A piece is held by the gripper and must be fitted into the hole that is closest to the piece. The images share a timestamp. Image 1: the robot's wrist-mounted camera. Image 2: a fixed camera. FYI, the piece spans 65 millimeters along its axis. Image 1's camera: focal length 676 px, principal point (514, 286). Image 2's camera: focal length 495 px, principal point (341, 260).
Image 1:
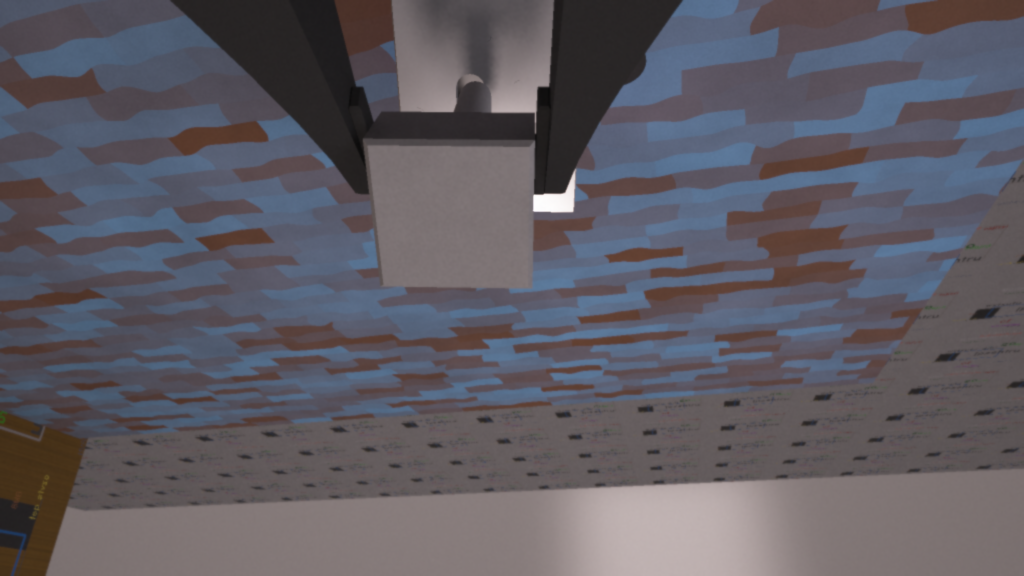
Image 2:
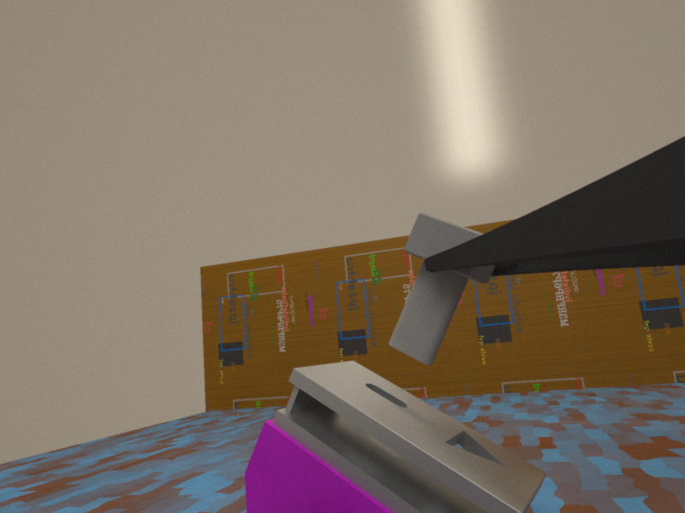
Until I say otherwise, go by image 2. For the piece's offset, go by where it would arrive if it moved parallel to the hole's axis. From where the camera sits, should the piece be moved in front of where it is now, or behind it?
behind
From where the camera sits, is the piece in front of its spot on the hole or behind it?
in front
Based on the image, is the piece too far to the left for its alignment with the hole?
No
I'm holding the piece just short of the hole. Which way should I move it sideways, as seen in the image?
Left.
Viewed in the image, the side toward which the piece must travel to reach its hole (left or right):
Left
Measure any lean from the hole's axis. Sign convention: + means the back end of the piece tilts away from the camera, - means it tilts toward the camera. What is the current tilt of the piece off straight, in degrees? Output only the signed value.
+2
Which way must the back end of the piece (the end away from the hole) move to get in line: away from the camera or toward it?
Toward it
